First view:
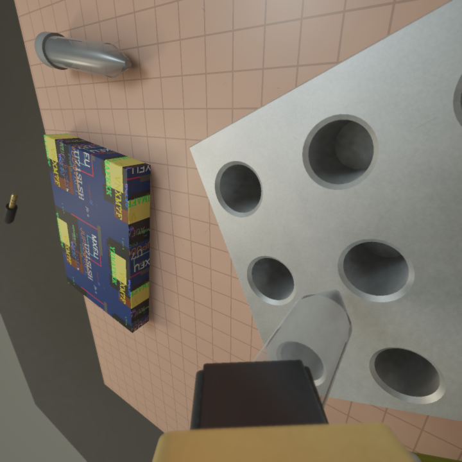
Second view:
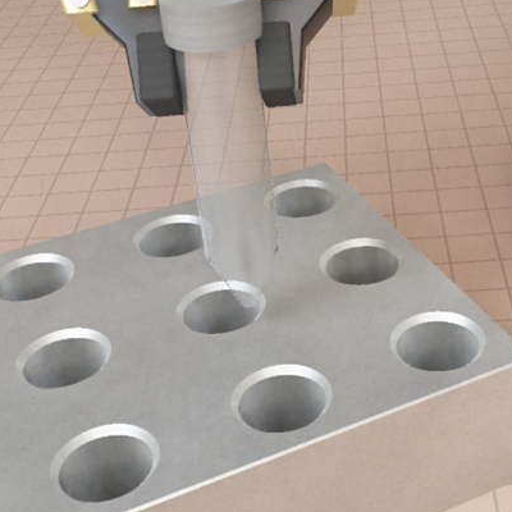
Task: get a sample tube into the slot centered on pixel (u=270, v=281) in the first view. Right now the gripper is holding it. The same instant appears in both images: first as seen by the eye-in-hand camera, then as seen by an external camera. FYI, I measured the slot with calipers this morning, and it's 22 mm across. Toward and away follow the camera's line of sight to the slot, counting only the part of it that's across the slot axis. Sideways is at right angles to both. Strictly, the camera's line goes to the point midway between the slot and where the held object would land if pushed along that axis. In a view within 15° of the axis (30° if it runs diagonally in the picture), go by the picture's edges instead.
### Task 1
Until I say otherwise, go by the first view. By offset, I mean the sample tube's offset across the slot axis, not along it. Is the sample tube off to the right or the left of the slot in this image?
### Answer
The right
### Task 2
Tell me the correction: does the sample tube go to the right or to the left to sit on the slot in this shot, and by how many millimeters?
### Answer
To the left, 24 millimeters
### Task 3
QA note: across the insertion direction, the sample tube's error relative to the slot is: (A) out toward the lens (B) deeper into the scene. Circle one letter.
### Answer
A
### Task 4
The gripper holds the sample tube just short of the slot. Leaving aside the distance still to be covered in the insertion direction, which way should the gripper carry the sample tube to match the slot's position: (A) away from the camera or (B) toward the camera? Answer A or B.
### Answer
A
